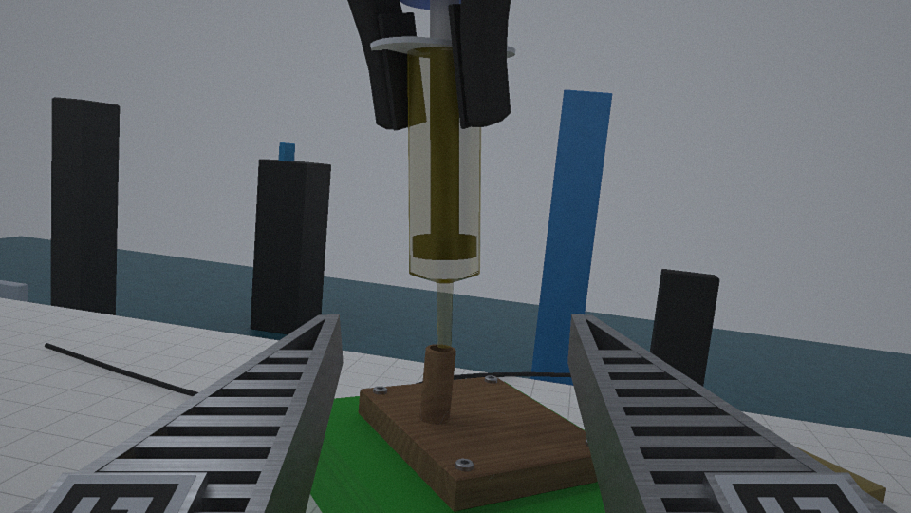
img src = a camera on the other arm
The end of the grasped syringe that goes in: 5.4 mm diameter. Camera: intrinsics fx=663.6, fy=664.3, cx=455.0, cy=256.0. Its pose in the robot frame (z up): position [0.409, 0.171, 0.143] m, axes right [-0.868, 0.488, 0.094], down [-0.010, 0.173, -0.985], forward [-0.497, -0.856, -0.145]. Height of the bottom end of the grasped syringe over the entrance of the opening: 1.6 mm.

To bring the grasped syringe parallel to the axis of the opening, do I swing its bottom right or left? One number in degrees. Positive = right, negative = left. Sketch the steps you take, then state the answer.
Bottom at (444, 346)
50 mm back along its center line: (444, 189)
If it were straight, that would be at (459, 190)
The difference has a component of 14.8 px left
At about 3.22 px/mm, that's 14.8 / 3.22 = 4.6 mm
Its rear end leans asin(4.6 / 50) = 5° that way, so its bottom points right
So: -5
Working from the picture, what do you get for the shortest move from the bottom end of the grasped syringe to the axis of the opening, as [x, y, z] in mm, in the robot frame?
[-0.4, -3.0, 0.0]
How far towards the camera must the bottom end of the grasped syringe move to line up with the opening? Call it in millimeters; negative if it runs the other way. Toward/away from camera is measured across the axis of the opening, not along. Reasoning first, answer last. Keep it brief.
Bottom at (444, 346), opening at (441, 348)
Gap along the axis ≈ 1.6 mm
Pushed straight in, it lands at (444, 351)
Its miss has a component of 2.4 px towards the camera
Scale that way ≈ 0.88 px/mm
Offset = 2.4 / 0.88 = 2.7 mm
So: -2.7
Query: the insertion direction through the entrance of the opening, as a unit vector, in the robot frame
[0.00, 0.00, -1.00]
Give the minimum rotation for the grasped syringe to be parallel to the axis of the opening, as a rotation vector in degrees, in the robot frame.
[-3, -5, 0]
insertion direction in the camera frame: [-0.09, 0.98, 0.14]
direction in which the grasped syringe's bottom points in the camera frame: [0.00, 0.99, 0.15]
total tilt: 5°
